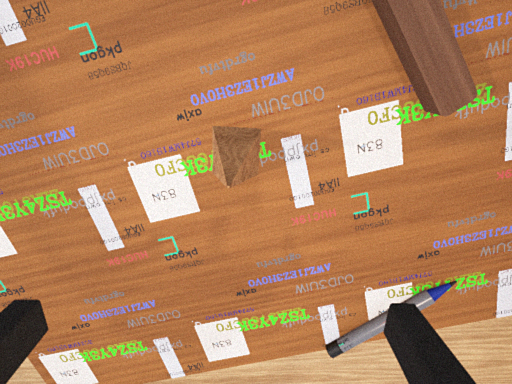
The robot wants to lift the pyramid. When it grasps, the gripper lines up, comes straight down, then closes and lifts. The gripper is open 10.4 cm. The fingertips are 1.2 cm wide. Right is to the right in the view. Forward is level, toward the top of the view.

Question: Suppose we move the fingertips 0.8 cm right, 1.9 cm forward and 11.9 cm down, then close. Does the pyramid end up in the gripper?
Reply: No

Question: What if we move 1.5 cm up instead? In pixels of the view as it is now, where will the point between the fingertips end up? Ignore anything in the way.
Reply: (210, 361)
